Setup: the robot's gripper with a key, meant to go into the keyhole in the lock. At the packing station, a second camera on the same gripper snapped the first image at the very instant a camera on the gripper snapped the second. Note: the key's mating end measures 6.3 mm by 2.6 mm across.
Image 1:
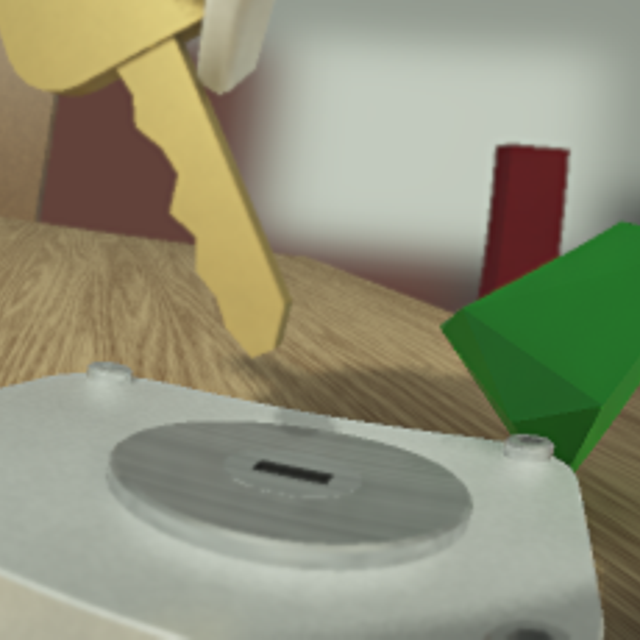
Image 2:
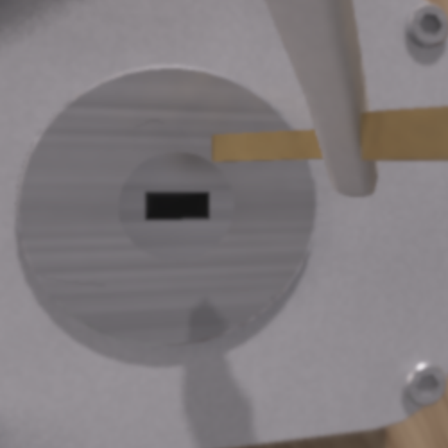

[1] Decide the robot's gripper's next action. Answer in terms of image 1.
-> Swing the key's tail end 30.3 degrees to the right and 6.5 degrees nearer to the camera, pivoting on its leading end. Move the key 4.0 mm to the right and 5.5 mm further from the camera. Then guide it straight in.
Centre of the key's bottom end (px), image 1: [266, 351]
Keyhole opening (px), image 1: [292, 472]
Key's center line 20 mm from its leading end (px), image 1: [177, 128]
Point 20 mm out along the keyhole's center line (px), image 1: [330, 252]
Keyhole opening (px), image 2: [177, 205]
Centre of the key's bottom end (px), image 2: [219, 149]
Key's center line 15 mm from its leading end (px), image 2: [326, 144]
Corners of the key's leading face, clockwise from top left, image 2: [211, 136], [226, 136], [226, 161], [211, 161]
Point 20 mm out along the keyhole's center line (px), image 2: [204, 213]
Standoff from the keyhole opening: 11.9 mm
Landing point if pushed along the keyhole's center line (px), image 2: [202, 150]
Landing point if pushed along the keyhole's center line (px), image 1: [242, 486]
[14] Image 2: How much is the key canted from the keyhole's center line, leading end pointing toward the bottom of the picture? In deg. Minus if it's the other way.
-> 1.0
